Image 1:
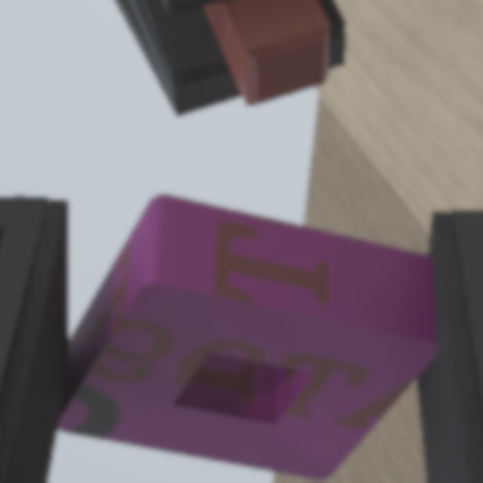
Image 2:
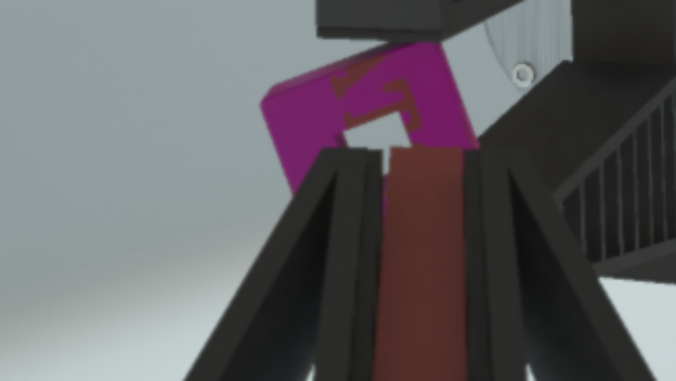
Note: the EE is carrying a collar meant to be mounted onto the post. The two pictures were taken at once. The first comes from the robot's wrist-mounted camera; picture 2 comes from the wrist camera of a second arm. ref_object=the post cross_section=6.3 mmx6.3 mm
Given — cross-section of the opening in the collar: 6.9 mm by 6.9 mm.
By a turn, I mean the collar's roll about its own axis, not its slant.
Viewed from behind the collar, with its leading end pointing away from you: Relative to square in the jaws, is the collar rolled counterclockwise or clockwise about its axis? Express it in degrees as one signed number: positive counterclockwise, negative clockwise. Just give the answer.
-19
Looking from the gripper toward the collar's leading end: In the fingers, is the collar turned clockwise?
yes
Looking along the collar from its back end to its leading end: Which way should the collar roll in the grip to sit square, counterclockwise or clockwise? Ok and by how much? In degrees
counterclockwise, 19 degrees
